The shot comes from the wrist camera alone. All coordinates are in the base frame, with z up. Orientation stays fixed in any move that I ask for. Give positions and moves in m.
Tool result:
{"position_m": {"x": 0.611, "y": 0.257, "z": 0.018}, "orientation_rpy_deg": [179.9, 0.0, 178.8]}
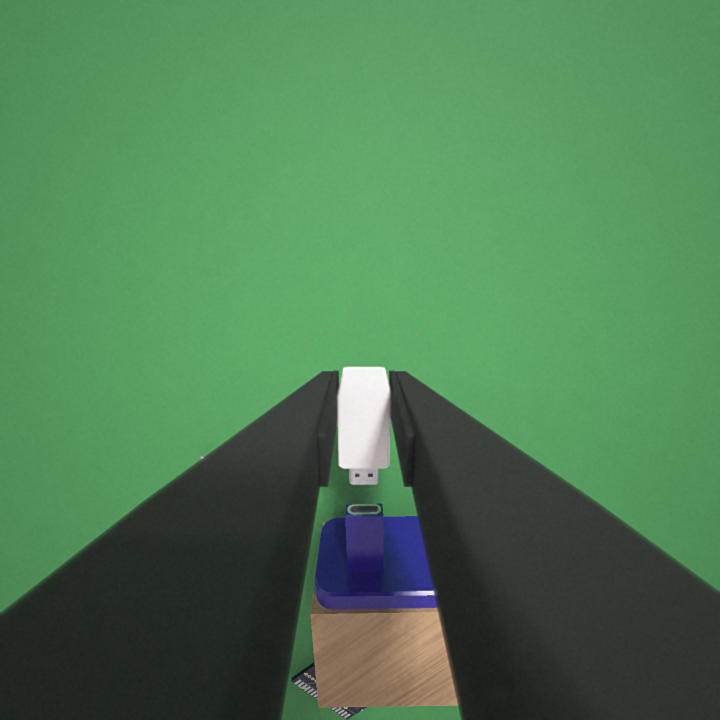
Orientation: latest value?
[179.9, 0.0, 178.8]
